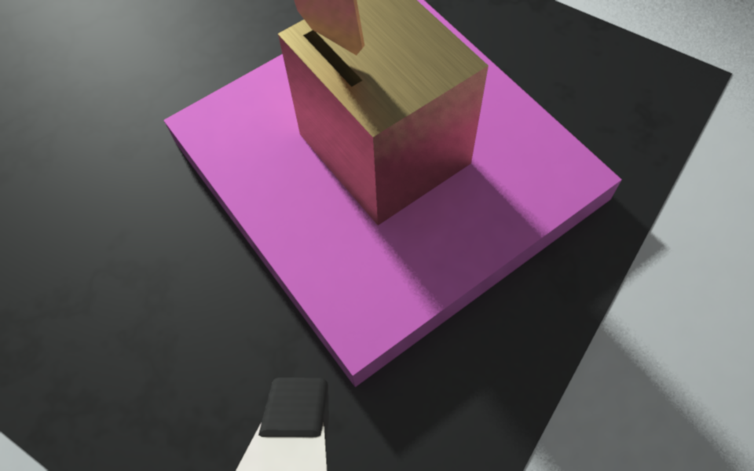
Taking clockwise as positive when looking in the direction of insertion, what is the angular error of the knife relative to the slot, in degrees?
-18°
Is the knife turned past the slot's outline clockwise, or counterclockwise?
counterclockwise
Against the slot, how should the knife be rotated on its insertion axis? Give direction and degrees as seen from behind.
Clockwise 18°
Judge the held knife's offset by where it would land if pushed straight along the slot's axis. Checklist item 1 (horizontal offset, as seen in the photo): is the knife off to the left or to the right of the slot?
Right
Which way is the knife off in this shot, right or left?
It's off to the right.
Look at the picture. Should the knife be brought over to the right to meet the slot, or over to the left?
left
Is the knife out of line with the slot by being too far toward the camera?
No
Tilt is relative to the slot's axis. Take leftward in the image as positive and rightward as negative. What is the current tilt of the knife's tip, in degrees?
-4°
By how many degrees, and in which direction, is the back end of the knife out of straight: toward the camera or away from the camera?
14°, toward the camera
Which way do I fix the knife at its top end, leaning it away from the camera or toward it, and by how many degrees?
Away from the camera, 14°
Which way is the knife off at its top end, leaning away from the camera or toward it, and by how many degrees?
Toward the camera, 14°
